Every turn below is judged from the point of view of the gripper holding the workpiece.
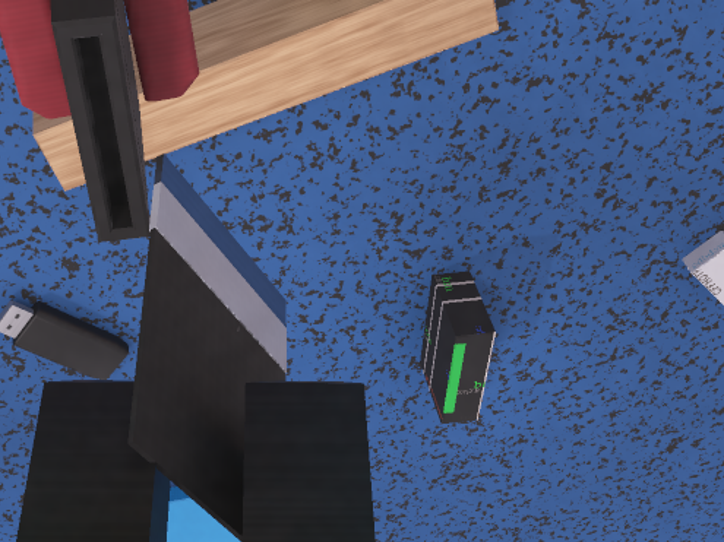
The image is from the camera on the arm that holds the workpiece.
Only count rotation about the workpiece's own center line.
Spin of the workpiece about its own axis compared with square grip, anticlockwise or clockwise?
anticlockwise
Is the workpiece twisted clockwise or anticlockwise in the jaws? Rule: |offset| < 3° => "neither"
anticlockwise
